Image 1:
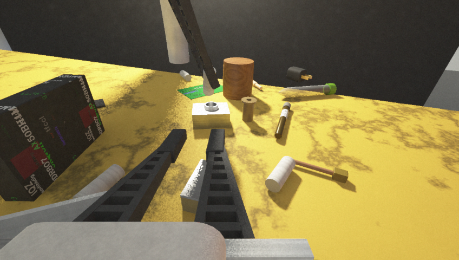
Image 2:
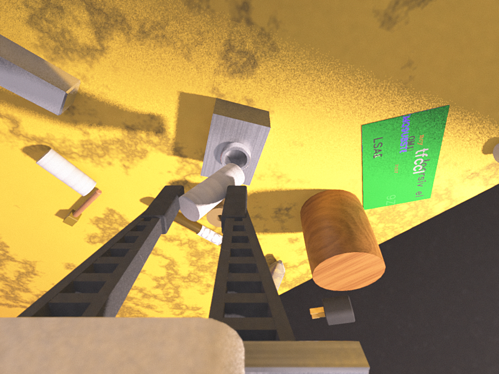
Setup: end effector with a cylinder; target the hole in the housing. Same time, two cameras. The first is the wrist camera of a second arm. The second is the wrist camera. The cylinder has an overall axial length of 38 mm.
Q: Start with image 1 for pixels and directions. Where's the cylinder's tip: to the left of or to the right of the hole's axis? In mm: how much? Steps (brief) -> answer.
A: Tip at [208, 91], hole at [211, 104]
Gap along the axis ≈ 18.6 mm
Pushed straight in, it lands at [209, 104]
Its miss has a component of 2.3 px left
Scale that way ≈ 0.76 px/mm
Offset = 2.3 / 0.76 = 3.0 mm
=> Left, 3.0 mm
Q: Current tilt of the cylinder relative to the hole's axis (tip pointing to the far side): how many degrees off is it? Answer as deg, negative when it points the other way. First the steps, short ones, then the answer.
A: If it were straight, the cylinder would be seen about 69° from end-on
It's seen about 36° from end-on
Its back end leans 69 - 36 = 33° to the near side, so its tip points to the far side
=> 33
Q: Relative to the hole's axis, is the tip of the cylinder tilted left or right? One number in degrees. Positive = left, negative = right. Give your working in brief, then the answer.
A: Tip at [208, 91]
10 mm back along its center line: [208, 86]
If it were straight, that would be at [208, 83]
The difference has a component of 0.5 px right
At about 0.81 px/mm, that's 0.5 / 0.81 = 0.6 mm
Its back end leans asin(0.6 / 10) = 3° that way, so its tip points left
=> 3
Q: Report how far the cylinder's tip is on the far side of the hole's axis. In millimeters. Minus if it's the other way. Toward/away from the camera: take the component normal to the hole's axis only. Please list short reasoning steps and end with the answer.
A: Image 1: tip at [208, 91], hole at [211, 104]
Image 2: tip at [234, 174], hole at [235, 159]
Let g be the gap along the axis, d the offset away from image 1's camera, and s the offset to the right in image 1
s ≈ -3.0 mm
In image 1 it looks 16.6 mm out along the axis: 0.91 g + 0.41 d = 16.6
In image 2 it looks -0.2 mm across the axis (right is positive): 0.98 d - 0.21 s = -0.2
Solving: g = 18.6 mm, d = -0.8 mm
=> -0.8
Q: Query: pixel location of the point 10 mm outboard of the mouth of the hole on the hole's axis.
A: [211, 97]
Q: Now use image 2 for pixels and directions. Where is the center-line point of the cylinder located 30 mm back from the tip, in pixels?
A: [199, 200]
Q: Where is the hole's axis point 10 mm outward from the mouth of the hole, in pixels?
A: [234, 169]
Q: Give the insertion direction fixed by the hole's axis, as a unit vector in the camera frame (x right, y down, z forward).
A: [0.00, -0.67, 0.75]
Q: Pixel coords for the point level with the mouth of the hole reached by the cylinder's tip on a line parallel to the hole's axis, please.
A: [235, 155]
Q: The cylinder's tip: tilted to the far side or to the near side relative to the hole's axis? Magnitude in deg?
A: Far side, 4°
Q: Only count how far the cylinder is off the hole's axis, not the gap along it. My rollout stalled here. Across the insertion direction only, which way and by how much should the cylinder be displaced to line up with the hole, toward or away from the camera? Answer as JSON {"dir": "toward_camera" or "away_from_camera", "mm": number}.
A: {"dir": "away_from_camera", "mm": 3.1}
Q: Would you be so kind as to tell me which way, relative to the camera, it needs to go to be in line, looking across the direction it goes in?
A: Away from the camera
